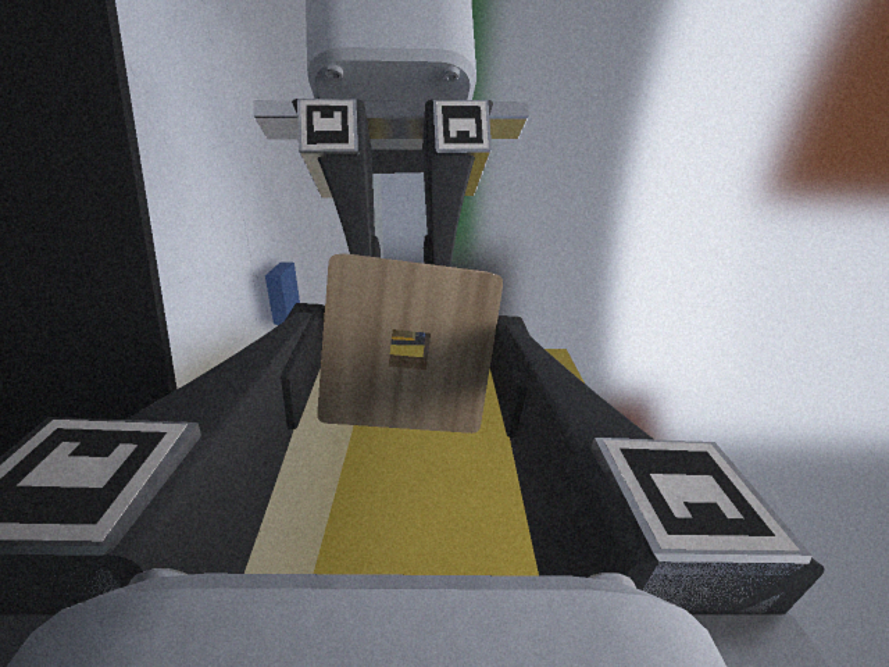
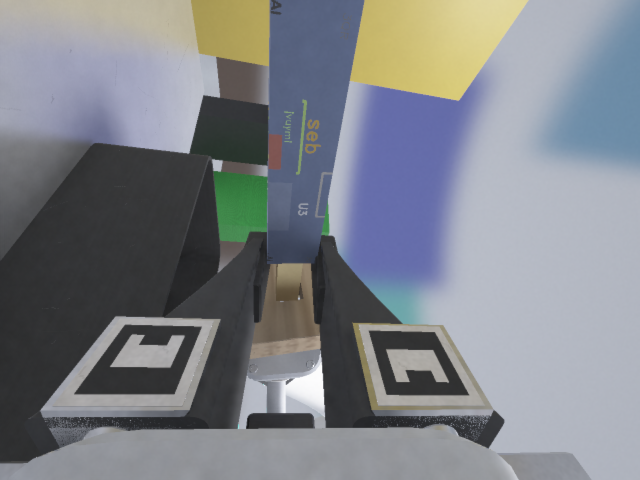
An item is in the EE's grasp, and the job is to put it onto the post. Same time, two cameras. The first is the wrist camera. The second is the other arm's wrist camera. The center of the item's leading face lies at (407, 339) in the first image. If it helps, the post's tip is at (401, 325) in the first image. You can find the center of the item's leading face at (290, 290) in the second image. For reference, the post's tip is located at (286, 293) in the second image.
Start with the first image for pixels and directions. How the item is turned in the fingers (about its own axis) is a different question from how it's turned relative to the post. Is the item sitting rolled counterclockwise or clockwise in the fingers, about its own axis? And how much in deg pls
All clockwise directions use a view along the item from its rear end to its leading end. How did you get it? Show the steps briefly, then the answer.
Across its leading end, its midline runs from (329, 331) to (481, 346)
Square in the fingers, that would run from (329, 335) to (482, 342)
So it's rolled about 3° clockwise
So: 3 degrees clockwise

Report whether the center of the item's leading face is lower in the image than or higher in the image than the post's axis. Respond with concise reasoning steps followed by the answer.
Leading end at (407, 339), post at (401, 325)
Gap along the axis ≈ 2.5 mm
Pushed straight on, it lands at (408, 337)
Its miss has a component of 11.8 px down in the image
Scale that way ≈ 3.57 px/mm
Offset = 11.8 / 3.57 = 3.3 mm
So: lower

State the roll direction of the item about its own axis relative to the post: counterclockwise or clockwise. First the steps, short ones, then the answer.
Across its leading end, its midline runs from (329, 331) to (481, 346)
Matched to the post, that would run from (329, 335) to (482, 342)
So it's rolled about 3° clockwise
So: clockwise

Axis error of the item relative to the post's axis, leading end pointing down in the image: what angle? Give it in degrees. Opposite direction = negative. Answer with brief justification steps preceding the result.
Leading end at (407, 339)
10 mm back along its center line: (409, 348)
If it were straight, that would be at (407, 347)
The difference has a component of 1.3 px down in the image
At about 3.96 px/mm, that's 1.3 / 3.96 = 0.3 mm
Its rear end leans asin(0.3 / 10) = 2° that way, so its leading end points up in the image
So: -2

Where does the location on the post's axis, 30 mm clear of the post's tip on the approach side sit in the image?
(396, 349)

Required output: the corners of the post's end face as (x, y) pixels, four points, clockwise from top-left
(390, 313), (413, 315), (412, 337), (389, 336)

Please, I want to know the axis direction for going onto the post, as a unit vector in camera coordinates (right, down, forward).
[-0.07, -0.18, 0.98]

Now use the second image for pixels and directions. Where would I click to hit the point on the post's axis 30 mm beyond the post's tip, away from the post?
(282, 332)

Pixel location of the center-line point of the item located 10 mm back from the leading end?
(290, 304)

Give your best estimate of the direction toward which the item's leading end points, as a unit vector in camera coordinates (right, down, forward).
[0.08, -0.70, -0.71]

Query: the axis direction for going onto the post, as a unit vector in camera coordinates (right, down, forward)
[0.13, -0.72, -0.68]

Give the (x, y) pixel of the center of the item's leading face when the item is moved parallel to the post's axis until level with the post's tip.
(290, 286)

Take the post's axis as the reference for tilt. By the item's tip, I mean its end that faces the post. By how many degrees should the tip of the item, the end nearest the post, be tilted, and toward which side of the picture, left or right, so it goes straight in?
3° to the right

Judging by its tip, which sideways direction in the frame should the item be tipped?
Right
